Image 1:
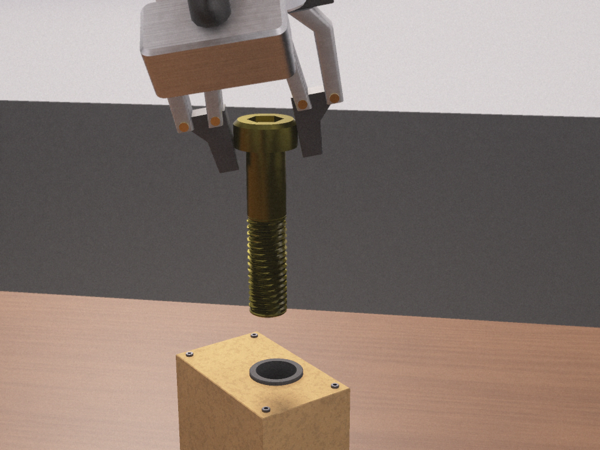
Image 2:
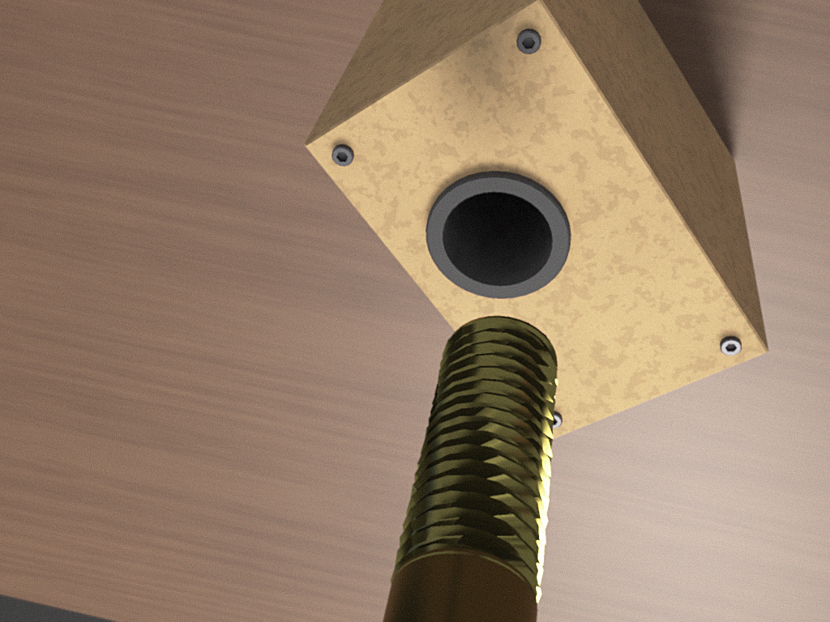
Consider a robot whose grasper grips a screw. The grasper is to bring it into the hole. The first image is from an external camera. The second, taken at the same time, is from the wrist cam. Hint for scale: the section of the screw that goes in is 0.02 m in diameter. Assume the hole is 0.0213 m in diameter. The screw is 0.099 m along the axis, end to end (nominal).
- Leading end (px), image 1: (268, 310)
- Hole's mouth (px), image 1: (276, 369)
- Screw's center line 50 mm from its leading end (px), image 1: (266, 217)
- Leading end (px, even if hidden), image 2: (501, 359)
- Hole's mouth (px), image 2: (497, 240)
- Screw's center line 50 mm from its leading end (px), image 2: (464, 594)
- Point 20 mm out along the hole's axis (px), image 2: (485, 299)
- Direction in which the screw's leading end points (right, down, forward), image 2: [0.16, -0.58, 0.80]
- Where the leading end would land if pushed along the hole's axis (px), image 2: (516, 260)
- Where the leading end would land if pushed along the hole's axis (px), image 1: (268, 366)
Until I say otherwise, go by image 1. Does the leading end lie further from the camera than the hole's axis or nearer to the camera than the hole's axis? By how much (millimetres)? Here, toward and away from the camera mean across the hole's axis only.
Further, 4.3 mm
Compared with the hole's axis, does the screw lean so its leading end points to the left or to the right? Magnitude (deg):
0°
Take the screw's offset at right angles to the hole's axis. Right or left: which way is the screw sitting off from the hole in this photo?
left
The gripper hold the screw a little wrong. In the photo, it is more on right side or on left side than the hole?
Left side
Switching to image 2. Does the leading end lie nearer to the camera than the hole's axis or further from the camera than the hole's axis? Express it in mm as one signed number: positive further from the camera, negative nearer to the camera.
3.7
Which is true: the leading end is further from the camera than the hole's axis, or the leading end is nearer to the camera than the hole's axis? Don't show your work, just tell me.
Further
